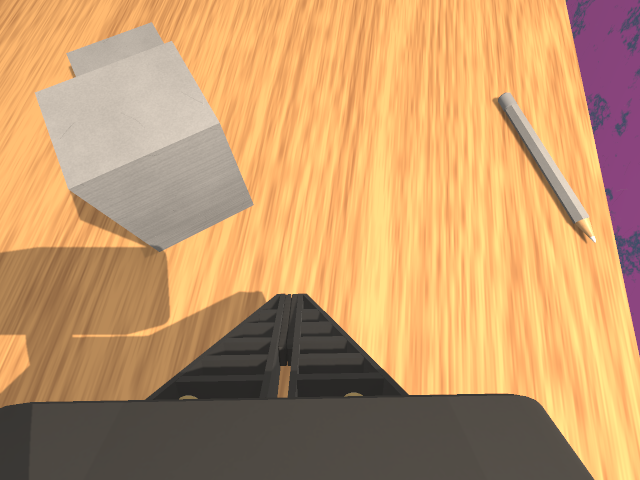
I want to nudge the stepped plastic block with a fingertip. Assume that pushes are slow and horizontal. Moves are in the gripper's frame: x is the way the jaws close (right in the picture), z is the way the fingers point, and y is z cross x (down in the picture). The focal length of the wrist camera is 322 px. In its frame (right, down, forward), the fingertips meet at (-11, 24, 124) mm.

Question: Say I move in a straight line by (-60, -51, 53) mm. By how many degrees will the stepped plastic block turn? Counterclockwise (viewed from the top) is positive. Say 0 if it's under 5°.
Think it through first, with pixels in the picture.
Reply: The push goes from (292, 301) to (164, 146).
In the picture, it goes mostly up.
The center of mass is at (156, 136). Projected to the push's height, it's at (140, 114).
The push's line passes through the center of mass.
Pushing up, through the center of mass, slides it with almost no turn.
Answer: 0

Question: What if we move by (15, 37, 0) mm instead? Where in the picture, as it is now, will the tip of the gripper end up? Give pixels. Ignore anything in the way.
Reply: (330, 370)

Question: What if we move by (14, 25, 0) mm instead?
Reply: (327, 350)

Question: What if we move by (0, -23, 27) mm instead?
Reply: (293, 219)

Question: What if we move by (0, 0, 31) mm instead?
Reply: (296, 262)

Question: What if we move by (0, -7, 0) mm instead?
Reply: (291, 286)

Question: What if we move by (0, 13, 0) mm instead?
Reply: (293, 328)
